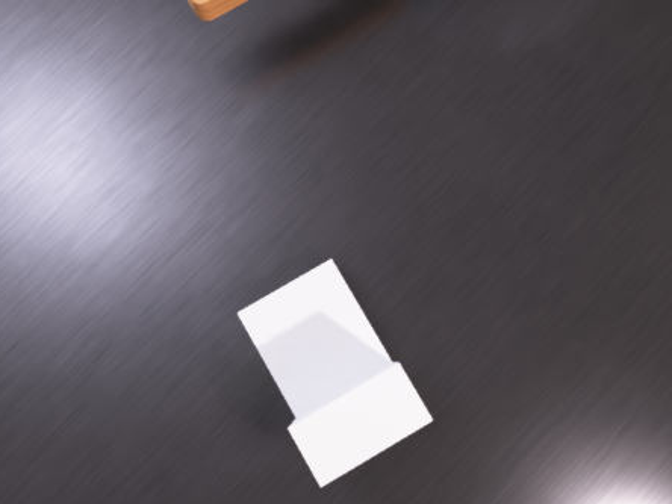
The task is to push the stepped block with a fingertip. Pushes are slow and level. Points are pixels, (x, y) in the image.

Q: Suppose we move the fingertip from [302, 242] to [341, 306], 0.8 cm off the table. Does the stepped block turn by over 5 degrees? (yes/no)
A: yes
